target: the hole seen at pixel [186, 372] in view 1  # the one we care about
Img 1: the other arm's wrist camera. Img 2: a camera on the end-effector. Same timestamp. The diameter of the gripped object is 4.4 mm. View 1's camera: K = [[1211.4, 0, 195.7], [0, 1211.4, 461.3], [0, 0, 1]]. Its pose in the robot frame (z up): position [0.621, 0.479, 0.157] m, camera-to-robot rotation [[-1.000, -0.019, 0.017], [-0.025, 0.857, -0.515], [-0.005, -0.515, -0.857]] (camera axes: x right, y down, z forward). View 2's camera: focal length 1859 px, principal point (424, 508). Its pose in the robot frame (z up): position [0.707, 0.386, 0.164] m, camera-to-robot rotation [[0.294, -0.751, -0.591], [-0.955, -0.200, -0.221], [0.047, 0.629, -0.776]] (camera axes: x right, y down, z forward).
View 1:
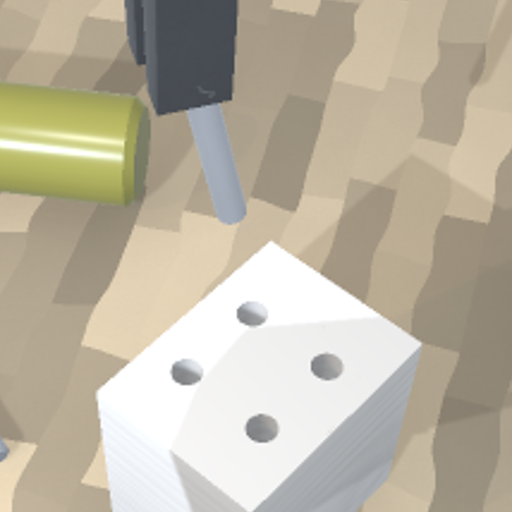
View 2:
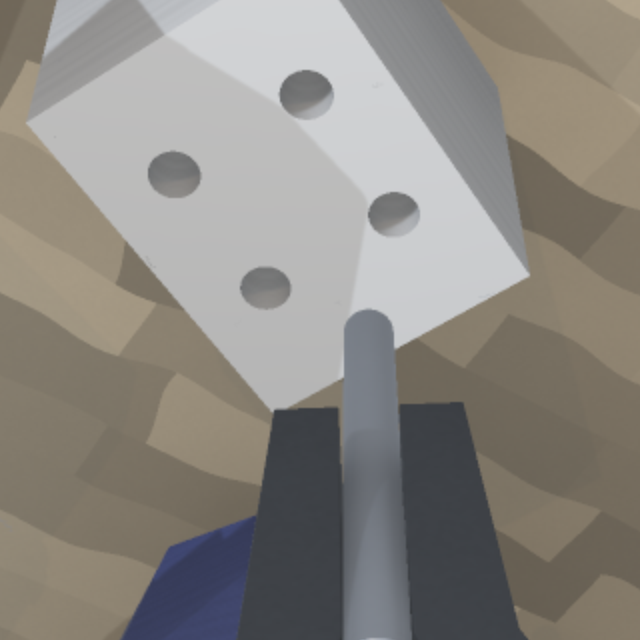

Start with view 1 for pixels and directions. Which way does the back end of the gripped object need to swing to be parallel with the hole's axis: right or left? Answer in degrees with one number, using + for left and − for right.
-11
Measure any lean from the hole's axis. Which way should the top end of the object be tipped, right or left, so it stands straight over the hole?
It should be tipped right.
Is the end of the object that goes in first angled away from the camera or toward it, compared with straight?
away
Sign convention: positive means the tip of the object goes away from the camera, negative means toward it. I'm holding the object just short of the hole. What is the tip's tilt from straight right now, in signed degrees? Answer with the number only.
4
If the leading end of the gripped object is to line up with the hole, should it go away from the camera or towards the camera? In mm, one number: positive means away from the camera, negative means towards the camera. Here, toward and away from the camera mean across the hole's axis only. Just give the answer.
-7.4
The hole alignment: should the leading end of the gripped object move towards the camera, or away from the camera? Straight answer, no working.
towards
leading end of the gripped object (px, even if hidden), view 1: (232, 214)
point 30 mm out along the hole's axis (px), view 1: (184, 248)
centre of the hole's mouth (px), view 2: (306, 95)
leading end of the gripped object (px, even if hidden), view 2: (368, 330)
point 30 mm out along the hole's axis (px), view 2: (305, 254)
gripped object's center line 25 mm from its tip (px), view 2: (371, 451)
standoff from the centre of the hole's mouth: 28.9 mm
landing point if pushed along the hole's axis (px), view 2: (361, 171)
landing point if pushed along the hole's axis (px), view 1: (228, 335)
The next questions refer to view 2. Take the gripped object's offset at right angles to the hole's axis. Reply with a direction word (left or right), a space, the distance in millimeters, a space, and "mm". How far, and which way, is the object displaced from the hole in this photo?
right 5.3 mm
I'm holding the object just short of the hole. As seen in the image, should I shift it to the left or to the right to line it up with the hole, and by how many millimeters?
To the left, 5.3 mm
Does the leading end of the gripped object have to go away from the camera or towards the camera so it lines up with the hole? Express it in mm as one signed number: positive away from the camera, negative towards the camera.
-8.6
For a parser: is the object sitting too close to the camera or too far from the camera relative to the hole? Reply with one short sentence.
It is too far from the camera.
